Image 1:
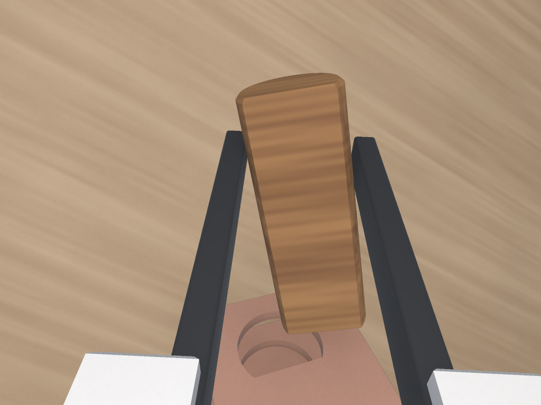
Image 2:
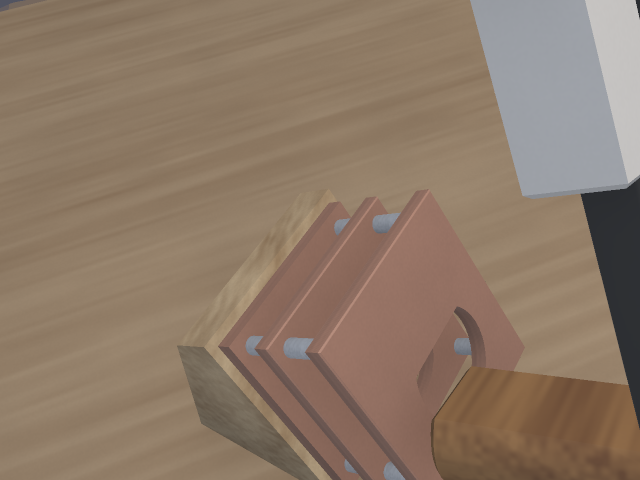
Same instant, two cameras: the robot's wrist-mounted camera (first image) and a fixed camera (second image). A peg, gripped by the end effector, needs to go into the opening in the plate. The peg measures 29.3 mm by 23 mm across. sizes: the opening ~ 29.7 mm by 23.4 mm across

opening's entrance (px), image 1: [280, 345]
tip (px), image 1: [323, 316]
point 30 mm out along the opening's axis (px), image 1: [285, 287]
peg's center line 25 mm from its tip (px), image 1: [314, 257]
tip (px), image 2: [453, 420]
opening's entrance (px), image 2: [452, 363]
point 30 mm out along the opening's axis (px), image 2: [557, 370]
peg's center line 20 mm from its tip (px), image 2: [535, 433]
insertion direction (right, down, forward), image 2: [-0.68, 0.06, 0.73]
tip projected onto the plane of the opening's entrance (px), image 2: [428, 416]
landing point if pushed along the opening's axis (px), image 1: [320, 329]
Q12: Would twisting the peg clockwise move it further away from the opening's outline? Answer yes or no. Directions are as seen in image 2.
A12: Yes
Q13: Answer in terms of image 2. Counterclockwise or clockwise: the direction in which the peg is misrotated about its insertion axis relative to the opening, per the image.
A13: clockwise
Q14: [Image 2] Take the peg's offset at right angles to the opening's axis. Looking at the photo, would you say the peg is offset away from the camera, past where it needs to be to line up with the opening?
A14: No
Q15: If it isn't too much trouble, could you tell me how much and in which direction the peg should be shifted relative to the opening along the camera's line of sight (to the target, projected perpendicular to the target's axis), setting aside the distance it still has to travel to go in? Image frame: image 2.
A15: 8.3 mm away from the camera
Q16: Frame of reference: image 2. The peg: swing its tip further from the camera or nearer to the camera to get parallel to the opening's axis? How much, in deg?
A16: 16 degrees further
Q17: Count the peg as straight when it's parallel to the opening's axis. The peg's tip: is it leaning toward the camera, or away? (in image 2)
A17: toward
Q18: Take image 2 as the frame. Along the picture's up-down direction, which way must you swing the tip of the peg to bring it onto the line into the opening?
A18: Downward
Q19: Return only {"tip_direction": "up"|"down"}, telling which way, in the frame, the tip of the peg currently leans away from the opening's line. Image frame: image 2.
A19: {"tip_direction": "up"}
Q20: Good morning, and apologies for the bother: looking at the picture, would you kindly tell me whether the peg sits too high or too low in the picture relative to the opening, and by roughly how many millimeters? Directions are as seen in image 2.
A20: Too low, by 14.0 mm
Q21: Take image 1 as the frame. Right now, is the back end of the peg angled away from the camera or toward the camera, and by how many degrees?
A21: Away from the camera, 9 degrees
